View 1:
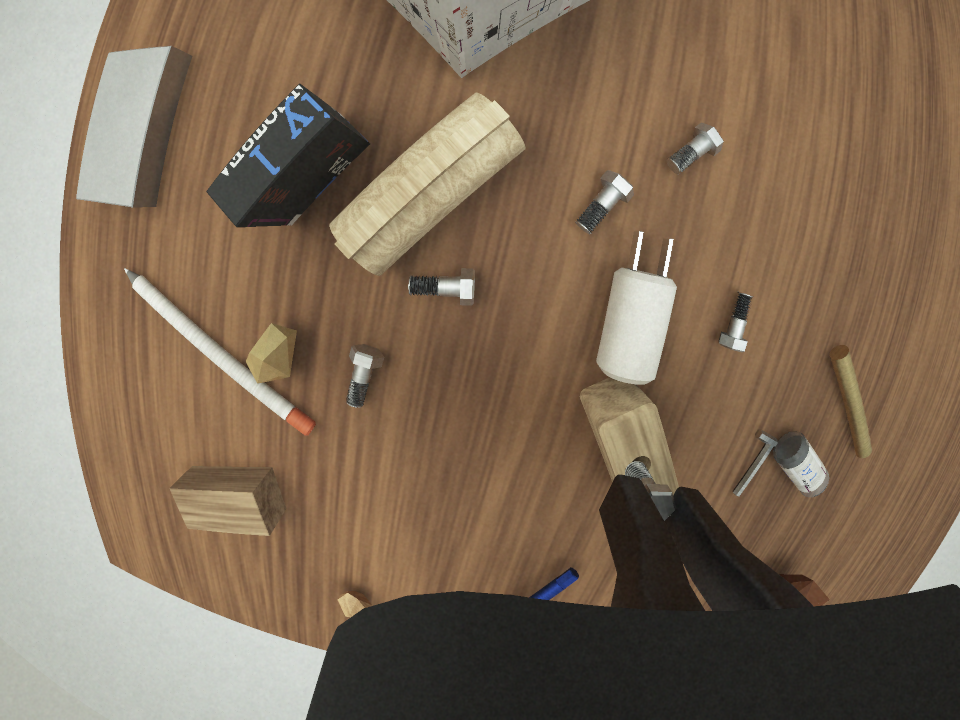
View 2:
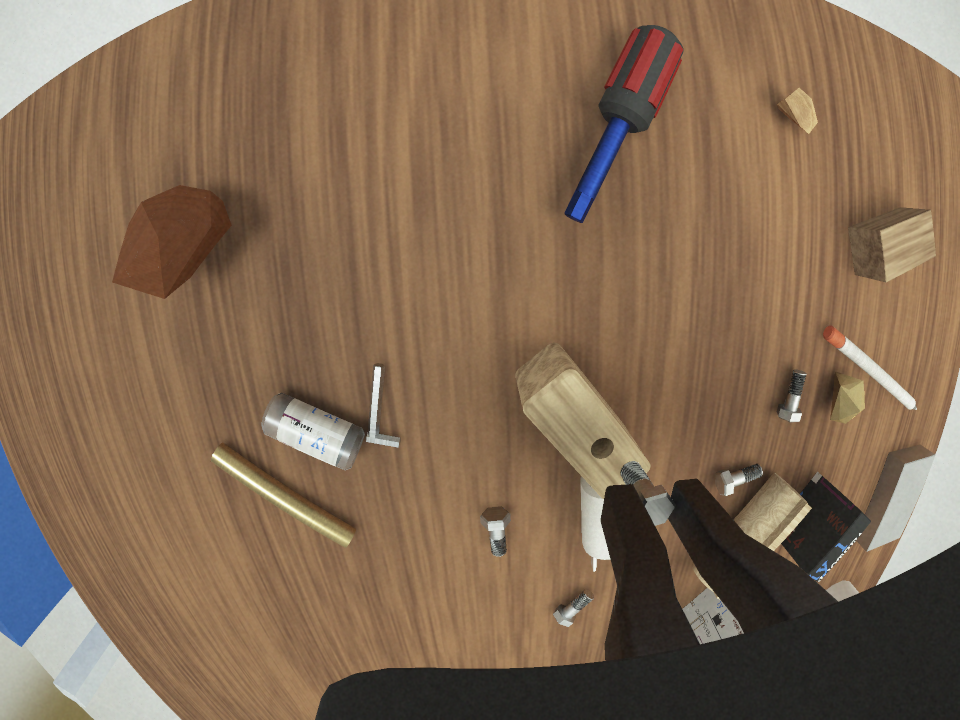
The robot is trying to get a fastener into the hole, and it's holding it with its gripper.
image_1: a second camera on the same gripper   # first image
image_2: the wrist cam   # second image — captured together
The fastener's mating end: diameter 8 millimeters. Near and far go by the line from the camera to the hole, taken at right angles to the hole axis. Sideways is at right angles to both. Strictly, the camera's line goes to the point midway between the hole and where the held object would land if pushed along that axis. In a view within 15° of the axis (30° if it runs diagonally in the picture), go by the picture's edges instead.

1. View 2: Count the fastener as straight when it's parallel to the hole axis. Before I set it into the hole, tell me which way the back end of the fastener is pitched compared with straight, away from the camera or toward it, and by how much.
Away from the camera by 2°

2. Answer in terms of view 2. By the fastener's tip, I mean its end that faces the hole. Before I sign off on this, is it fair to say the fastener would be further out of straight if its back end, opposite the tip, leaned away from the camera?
Yes

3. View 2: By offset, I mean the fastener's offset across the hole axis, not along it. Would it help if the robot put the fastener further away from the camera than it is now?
No

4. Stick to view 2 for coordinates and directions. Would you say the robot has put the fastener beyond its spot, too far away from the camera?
Yes

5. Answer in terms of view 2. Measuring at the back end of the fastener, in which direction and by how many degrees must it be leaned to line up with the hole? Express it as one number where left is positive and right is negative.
+2°

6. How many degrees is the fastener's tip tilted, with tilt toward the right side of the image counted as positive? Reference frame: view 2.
-2°
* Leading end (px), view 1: x=634, y=470
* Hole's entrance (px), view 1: x=640, y=466
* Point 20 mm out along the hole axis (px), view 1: x=658, y=495
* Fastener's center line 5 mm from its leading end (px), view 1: x=638, y=477
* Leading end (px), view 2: x=630, y=470
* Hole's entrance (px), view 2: x=602, y=448
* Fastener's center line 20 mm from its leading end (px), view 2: x=650, y=503
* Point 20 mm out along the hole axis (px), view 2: x=617, y=477
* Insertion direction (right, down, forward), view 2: [0.00, -0.30, 0.95]
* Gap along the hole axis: 11 mm
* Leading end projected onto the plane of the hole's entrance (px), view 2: x=621, y=454
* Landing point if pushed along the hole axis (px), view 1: x=626, y=455

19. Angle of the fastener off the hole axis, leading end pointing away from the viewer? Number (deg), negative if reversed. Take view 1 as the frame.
2
